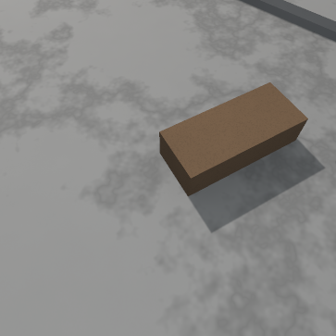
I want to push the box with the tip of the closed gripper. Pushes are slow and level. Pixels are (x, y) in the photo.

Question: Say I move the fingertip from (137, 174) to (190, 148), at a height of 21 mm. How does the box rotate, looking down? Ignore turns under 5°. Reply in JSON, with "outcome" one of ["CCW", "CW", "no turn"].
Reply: {"outcome": "no turn"}

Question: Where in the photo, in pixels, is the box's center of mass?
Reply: (231, 136)
